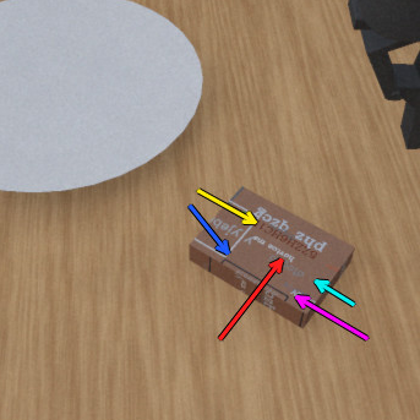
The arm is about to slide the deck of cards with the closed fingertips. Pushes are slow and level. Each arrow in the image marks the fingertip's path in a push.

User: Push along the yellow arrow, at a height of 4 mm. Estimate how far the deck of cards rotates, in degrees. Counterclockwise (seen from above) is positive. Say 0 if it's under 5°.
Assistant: -14
